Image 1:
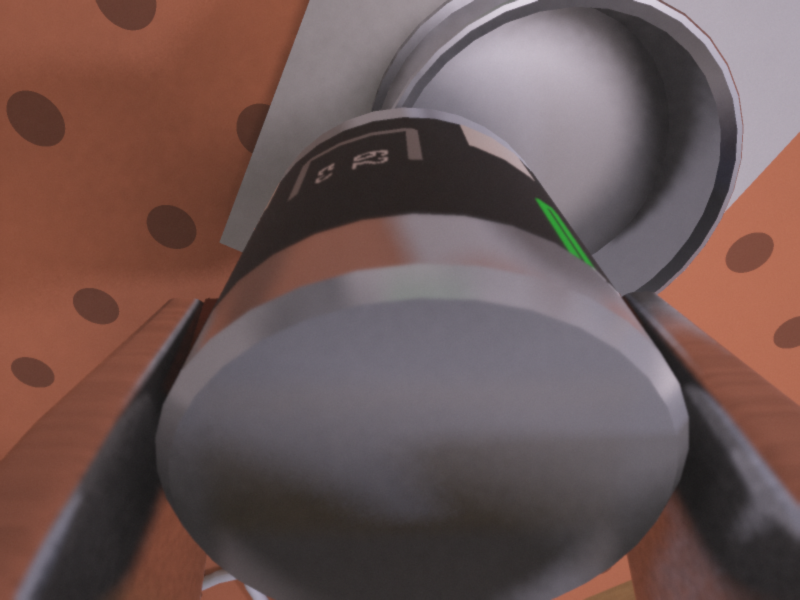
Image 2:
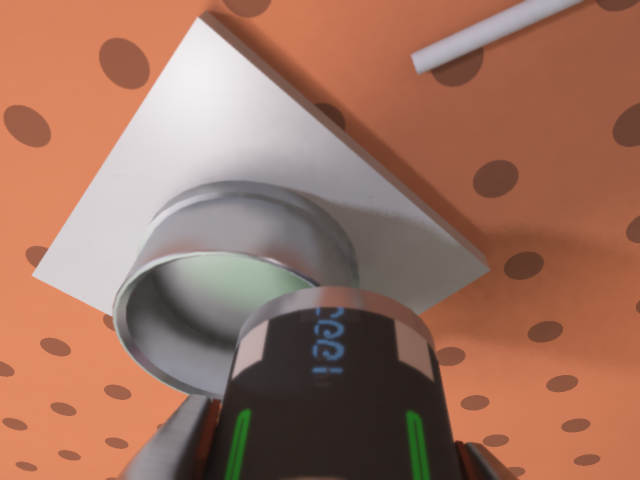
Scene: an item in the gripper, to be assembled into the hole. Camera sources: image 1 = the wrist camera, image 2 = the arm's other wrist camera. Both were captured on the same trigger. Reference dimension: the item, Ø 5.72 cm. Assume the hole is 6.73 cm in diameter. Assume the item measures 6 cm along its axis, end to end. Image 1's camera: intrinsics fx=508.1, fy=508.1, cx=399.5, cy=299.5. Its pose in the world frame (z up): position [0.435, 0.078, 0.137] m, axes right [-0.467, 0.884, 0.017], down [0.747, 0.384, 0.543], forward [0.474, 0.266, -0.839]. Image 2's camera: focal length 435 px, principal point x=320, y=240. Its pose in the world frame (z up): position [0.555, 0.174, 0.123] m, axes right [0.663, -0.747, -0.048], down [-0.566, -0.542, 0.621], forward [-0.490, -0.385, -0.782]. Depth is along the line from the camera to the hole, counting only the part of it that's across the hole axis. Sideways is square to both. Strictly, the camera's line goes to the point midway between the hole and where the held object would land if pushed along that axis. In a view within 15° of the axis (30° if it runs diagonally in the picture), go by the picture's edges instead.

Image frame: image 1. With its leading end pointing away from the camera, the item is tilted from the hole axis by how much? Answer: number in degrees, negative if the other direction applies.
0
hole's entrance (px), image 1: x=552, y=198
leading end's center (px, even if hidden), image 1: x=407, y=249
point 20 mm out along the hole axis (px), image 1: x=584, y=242
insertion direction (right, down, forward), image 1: [-0.02, -0.54, 0.84]
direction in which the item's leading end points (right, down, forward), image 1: [-0.02, -0.54, 0.84]
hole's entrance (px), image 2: x=234, y=342
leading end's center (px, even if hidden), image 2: x=335, y=351
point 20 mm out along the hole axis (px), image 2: x=219, y=402
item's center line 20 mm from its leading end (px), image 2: x=333, y=414
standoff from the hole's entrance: 3.5 mm
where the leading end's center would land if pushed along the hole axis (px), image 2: x=335, y=341
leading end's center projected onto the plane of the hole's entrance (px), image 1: x=406, y=242
